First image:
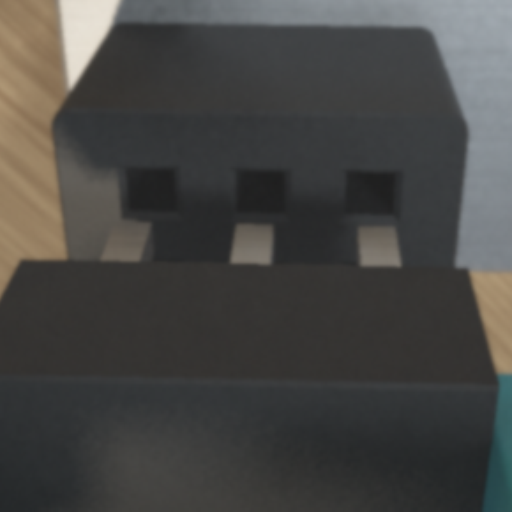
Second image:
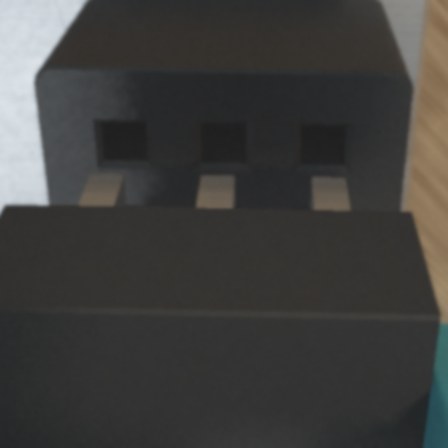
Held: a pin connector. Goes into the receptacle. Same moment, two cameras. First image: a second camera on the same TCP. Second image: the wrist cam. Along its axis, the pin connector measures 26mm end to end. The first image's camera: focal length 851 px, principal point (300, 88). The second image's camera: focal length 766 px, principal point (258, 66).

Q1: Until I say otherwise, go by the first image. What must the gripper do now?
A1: It's lined up and straight, so slide it straight in.
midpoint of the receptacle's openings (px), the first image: (260, 241)
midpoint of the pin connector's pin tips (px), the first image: (255, 289)
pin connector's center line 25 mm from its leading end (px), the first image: (234, 496)
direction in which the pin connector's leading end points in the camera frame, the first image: [0.02, -0.41, 0.91]
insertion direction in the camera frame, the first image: [0.01, -0.41, 0.91]
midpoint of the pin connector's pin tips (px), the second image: (218, 234)
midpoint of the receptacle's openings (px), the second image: (223, 189)
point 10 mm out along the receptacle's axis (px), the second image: (218, 238)
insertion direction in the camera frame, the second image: [0.02, -0.41, 0.91]
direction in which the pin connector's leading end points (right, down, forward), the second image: [0.02, -0.41, 0.91]
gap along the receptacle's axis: 8.8 mm
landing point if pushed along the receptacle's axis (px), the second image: (223, 190)
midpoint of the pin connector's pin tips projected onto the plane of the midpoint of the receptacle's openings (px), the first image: (260, 239)
